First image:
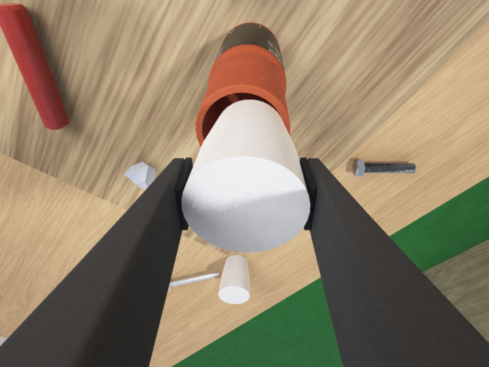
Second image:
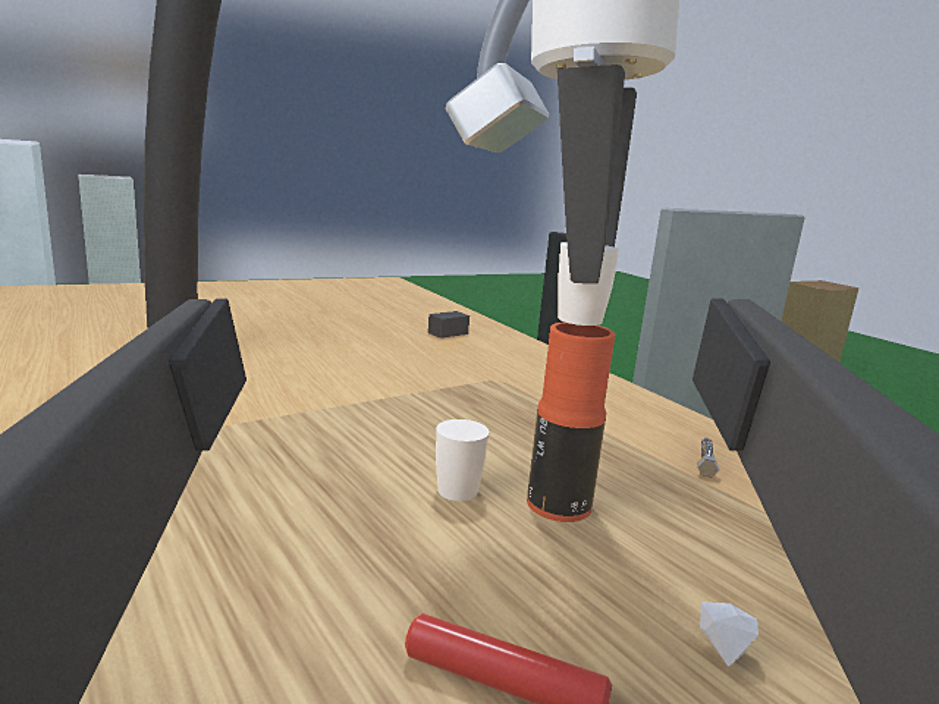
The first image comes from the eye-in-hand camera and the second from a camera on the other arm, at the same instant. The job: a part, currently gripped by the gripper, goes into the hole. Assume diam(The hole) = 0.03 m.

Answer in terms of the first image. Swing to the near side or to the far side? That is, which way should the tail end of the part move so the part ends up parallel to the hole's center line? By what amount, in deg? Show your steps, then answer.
Leading end at (249, 132)
30 mm back along its center line: (246, 184)
If it were straight, that would be at (246, 184)
The difference has a component of 0.0 px to the near side
At about 2.94 px/mm, that's 0.0 / 2.94 = 0.0 mm
Its tail end leans asin(0.0 / 30) = 0° that way
Answer: 0°
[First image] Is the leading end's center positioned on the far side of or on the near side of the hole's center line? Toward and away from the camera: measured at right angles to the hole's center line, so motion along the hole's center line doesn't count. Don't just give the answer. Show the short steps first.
The first image: leading end at (249, 132), hole at (242, 132)
The second image: leading end at (580, 320), hole at (582, 329)
Let g be the gap along the axis, d the offset away from the first image's camera, and s the offset to the right in the first image
s ≈ 2.6 mm
In the first image it looks -0.3 mm out along the axis: 0.47 g + 0.88 d - 0.02 s = -0.3
In the second image it looks 5.2 mm out along the axis: 0.97 g - 0.05 d + 0.23 s = 5.2
Solving: g = 4.6 mm, d = -2.7 mm
Answer: near side
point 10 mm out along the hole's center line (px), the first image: (241, 146)
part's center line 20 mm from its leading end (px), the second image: (585, 284)
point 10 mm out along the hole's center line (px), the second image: (585, 312)
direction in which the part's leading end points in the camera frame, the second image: [-0.08, 0.95, 0.29]
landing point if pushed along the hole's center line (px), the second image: (579, 328)
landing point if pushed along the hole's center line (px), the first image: (250, 126)
